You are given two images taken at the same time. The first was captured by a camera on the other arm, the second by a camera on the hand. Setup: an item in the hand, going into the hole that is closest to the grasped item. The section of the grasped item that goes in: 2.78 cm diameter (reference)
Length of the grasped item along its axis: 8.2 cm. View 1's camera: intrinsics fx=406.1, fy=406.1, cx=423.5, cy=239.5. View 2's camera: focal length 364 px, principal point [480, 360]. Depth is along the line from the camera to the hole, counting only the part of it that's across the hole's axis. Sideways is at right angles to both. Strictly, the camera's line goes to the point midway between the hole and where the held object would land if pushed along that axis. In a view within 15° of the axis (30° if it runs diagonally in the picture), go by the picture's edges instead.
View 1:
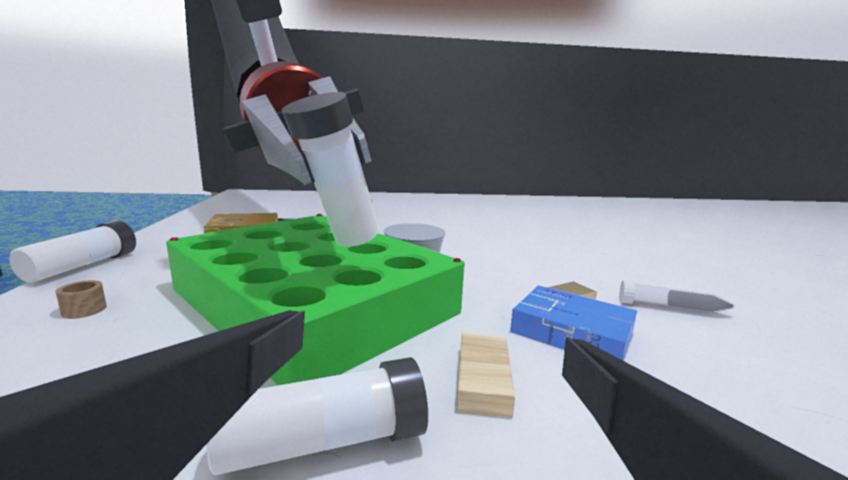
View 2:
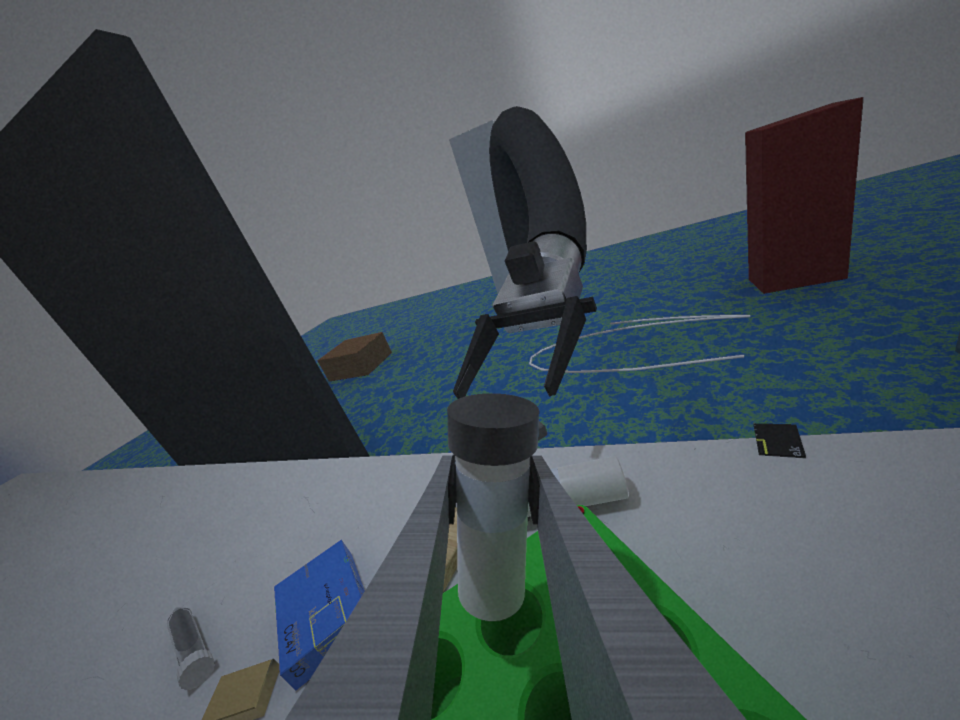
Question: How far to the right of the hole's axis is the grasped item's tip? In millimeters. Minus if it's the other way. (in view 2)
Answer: -2.6
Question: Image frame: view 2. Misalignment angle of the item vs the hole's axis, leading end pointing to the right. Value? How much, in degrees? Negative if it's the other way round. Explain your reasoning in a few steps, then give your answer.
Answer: Leading end at [491, 591]
50 mm back along its center line: [492, 486]
If it were straight, that would be at [449, 508]
The difference has a component of 48.2 px to the right
At about 2.71 px/mm, that's 48.2 / 2.71 = 17.8 mm
Its rear end leans asin(17.8 / 50) = 21° that way, so its leading end points to the left
Answer: -21
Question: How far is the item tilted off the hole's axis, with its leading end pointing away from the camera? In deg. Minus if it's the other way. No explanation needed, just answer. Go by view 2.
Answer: -3
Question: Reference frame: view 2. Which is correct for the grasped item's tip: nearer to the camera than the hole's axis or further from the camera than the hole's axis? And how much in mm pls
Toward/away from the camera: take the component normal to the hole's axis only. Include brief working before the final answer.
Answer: View 2: leading end at [491, 591], hole at [509, 615]
View 1: leading end at [357, 234], hole at [358, 275]
Let g be the gap along the axis, d the offset away from view 2's camera, and s the offset to the right in view 2
s ≈ -2.6 mm
In view 2 it looks 10.8 mm out along the axis: 0.55 g + 0.84 d + 0.01 s = 10.8
In view 1 it looks 25.2 mm out along the axis: 0.93 g - 0.3 d - 0.22 s = 25.2
Solving: g = 25.3 mm, d = -3.7 mm
Answer: Nearer, 3.7 mm
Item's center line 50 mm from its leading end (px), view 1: [333, 160]
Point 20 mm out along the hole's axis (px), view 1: [357, 244]
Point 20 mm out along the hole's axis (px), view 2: [496, 588]
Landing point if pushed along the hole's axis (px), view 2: [508, 626]
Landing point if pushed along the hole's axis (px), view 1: [357, 272]
